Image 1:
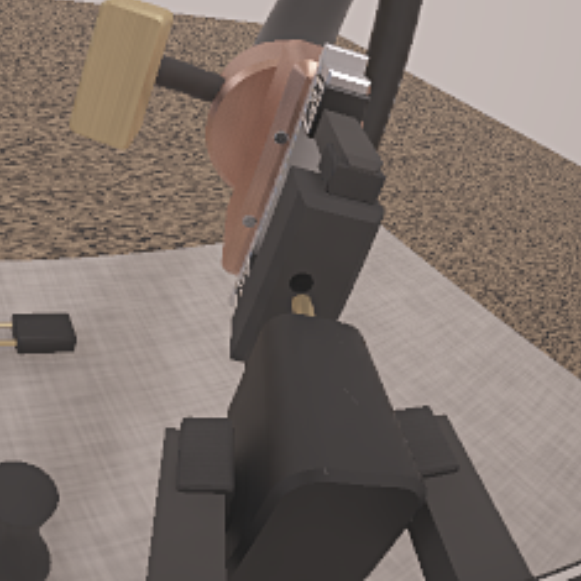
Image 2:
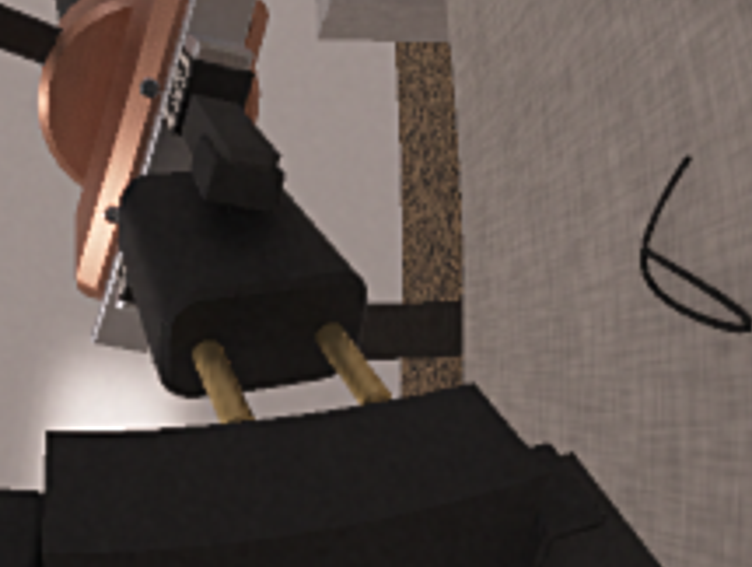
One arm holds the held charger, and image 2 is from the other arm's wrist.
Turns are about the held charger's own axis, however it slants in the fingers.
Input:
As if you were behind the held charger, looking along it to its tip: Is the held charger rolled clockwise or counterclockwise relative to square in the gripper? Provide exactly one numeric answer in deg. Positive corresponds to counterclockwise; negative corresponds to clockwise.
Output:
-14.8
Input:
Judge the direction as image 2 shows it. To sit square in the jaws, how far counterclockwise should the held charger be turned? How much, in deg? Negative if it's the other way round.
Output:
-14.8
